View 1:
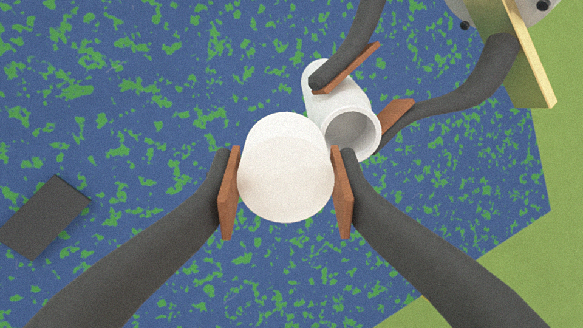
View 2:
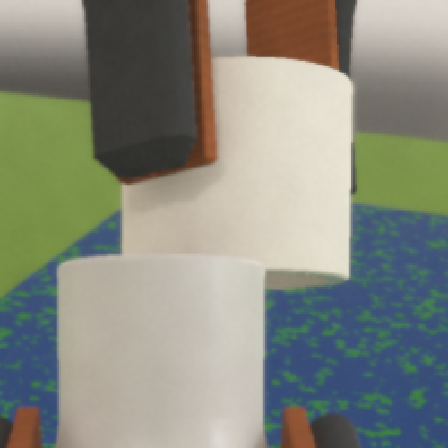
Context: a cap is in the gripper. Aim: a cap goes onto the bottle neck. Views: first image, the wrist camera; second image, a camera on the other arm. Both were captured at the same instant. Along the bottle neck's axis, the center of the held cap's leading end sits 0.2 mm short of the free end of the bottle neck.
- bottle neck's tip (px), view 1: [350, 136]
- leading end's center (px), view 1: [285, 151]
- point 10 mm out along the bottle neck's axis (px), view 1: [355, 147]
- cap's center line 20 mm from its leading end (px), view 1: [285, 177]
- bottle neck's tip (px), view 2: [161, 265]
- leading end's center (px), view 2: [234, 282]
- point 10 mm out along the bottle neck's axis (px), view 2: [161, 168]
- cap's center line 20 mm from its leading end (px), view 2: [235, 118]
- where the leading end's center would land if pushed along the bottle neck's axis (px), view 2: [234, 283]
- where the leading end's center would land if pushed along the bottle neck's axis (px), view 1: [285, 150]

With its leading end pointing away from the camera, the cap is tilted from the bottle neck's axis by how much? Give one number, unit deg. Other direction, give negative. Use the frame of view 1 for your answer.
0
